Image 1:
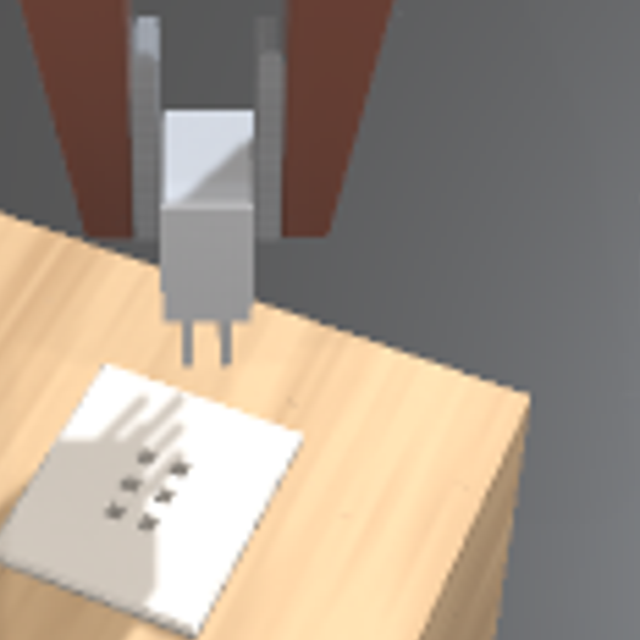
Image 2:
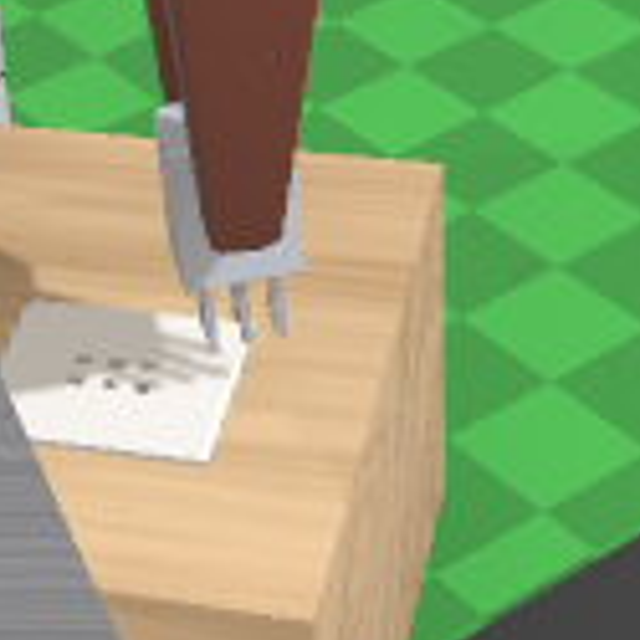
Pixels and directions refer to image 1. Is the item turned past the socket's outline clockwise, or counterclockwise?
counterclockwise
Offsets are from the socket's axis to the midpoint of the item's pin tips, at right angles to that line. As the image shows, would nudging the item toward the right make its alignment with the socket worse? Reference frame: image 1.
Yes
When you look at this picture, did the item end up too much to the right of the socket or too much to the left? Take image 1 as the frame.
right
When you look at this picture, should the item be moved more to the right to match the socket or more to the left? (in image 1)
left
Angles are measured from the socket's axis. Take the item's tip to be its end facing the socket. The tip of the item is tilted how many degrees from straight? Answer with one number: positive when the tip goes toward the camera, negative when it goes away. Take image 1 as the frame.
-2.1°
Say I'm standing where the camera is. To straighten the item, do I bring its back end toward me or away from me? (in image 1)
Away
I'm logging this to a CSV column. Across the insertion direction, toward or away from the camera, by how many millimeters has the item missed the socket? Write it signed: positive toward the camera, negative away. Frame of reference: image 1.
-9.4
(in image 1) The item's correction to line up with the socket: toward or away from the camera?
Toward
